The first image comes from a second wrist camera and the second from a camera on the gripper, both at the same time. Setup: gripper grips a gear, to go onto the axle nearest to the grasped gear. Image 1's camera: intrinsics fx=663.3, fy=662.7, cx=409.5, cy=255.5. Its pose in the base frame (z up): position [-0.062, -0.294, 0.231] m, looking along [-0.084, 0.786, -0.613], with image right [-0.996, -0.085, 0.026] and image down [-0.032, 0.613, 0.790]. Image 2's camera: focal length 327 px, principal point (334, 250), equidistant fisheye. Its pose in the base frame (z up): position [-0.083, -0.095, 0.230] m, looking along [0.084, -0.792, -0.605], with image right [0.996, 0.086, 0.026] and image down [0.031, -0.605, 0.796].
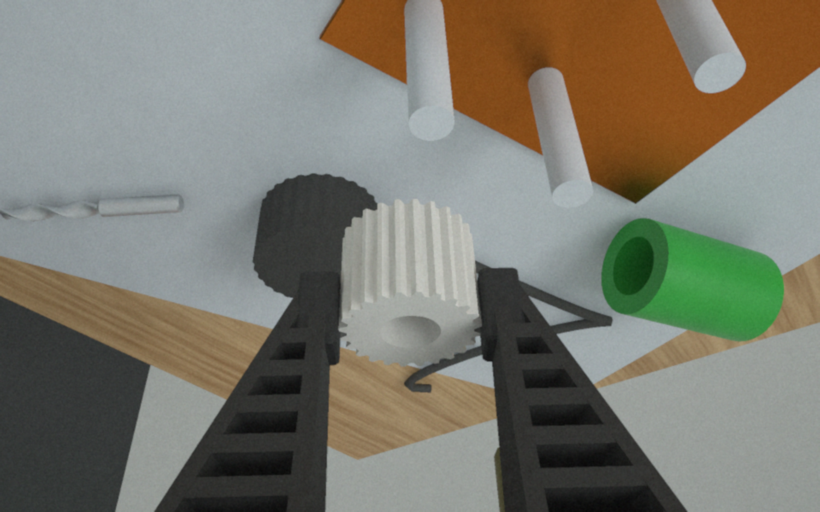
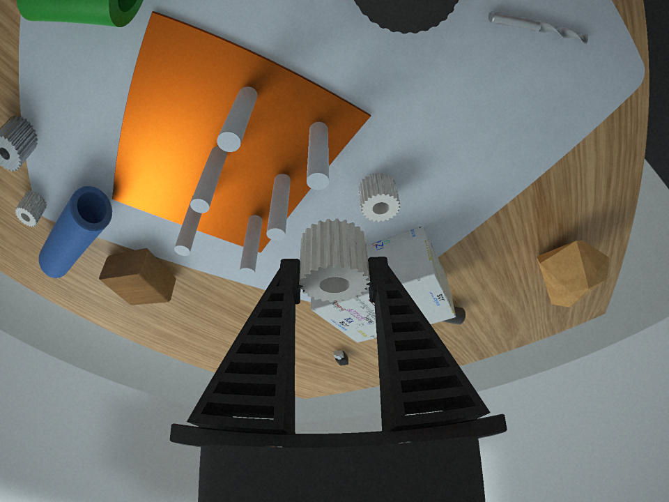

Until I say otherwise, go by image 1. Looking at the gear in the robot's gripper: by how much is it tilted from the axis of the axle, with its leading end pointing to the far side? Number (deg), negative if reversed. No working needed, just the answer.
0
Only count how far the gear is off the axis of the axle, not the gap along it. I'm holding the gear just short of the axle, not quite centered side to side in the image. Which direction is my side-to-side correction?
Rightward.
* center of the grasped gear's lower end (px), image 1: (407, 242)
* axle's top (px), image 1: (431, 123)
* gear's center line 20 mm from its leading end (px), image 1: (410, 330)
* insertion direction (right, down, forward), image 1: [-0.03, -0.79, 0.61]
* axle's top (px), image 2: (317, 181)
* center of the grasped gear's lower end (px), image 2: (333, 240)
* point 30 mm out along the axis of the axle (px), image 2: (317, 230)
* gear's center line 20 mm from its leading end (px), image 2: (334, 284)
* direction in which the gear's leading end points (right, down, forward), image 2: [-0.03, -0.80, 0.60]
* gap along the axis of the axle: 35.0 mm
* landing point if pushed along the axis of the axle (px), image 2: (331, 181)
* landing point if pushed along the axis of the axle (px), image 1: (403, 123)
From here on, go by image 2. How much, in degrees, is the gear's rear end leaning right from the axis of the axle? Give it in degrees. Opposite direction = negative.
0
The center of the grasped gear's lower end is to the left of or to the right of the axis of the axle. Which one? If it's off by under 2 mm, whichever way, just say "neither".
right
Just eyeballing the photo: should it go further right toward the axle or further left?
It should go further left.
